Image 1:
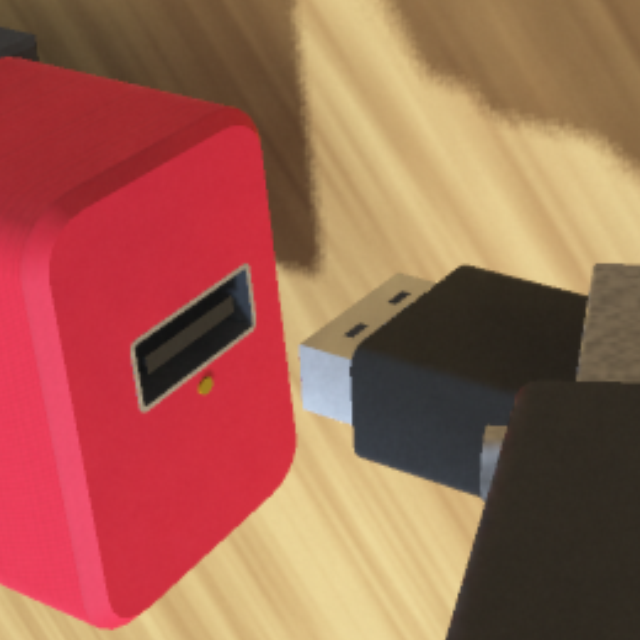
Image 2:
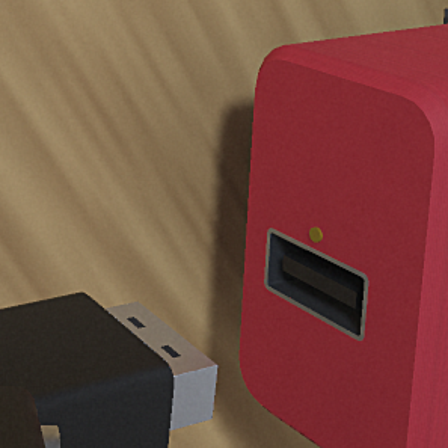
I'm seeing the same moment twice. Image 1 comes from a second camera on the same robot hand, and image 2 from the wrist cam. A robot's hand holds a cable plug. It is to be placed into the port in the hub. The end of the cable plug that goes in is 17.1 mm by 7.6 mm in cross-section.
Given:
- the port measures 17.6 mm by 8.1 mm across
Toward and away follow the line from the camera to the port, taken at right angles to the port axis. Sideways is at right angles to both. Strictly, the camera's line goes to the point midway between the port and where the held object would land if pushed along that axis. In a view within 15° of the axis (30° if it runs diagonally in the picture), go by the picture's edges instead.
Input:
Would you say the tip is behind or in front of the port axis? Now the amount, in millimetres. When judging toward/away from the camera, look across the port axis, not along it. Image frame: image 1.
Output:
In front, 4 mm
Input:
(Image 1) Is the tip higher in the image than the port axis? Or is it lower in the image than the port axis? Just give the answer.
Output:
Higher
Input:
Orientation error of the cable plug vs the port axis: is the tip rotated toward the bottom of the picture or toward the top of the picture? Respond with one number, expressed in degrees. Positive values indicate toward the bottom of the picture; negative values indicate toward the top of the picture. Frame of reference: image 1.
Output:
0
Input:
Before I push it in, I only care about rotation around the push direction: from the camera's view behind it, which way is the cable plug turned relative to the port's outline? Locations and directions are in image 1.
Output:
Clockwise
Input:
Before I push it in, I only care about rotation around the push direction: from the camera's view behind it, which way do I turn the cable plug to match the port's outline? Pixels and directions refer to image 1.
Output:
Counterclockwise
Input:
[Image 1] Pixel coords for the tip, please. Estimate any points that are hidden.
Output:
(350,337)
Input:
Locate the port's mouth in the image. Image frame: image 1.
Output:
(196,335)
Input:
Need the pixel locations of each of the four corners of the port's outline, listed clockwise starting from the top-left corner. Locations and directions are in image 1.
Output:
(133,346), (245,267), (253,325), (144,408)
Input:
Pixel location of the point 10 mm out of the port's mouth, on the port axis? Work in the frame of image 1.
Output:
(264,356)
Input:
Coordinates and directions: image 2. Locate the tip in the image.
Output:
(174,357)
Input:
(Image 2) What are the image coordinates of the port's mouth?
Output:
(313,282)
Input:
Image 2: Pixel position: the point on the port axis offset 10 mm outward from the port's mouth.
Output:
(255,296)
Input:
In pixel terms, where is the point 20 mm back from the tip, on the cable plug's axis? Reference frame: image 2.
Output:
(39,390)
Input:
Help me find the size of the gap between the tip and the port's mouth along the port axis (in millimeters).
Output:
23 mm
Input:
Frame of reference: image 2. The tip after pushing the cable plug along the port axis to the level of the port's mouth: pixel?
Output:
(309,322)
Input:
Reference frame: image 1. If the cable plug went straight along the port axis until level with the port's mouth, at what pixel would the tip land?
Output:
(191,289)
